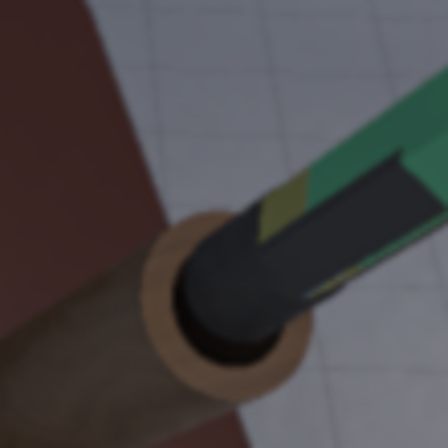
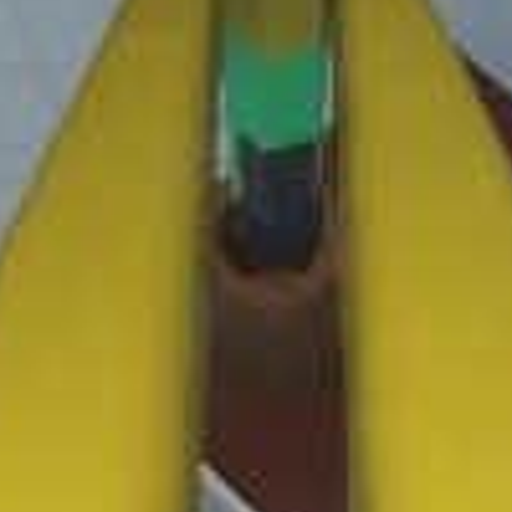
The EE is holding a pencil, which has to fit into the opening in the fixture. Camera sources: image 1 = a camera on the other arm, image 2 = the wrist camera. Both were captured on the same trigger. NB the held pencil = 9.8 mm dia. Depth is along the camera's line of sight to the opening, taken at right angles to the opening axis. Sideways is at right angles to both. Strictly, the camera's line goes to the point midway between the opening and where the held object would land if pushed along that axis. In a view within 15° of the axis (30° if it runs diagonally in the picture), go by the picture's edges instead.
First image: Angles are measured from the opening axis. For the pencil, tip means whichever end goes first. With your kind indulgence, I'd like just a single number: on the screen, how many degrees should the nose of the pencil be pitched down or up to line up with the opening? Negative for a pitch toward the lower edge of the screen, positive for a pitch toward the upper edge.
+2°

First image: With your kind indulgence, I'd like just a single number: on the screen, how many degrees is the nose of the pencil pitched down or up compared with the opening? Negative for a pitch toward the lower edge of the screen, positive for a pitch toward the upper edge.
-2°

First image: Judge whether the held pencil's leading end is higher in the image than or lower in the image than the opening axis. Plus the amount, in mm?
Higher, 1 mm
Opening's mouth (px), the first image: (229, 305)
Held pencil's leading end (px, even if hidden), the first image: (231, 289)
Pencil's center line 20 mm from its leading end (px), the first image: (350, 212)
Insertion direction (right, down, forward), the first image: [-0.40, 0.07, 0.91]
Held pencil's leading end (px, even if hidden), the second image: (275, 222)
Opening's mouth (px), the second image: (270, 234)
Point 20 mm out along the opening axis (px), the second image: (263, 175)
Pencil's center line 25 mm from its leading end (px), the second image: (276, 140)
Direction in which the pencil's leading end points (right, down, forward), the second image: [0.00, 0.43, 0.90]
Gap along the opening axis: 1 mm
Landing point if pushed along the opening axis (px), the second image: (276, 226)
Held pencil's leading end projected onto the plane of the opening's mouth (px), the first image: (223, 293)

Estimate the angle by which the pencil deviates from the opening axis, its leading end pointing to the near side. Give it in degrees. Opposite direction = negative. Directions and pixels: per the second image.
1

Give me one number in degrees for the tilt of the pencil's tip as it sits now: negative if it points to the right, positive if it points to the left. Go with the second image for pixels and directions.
+2°

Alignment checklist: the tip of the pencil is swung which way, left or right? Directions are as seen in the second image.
left
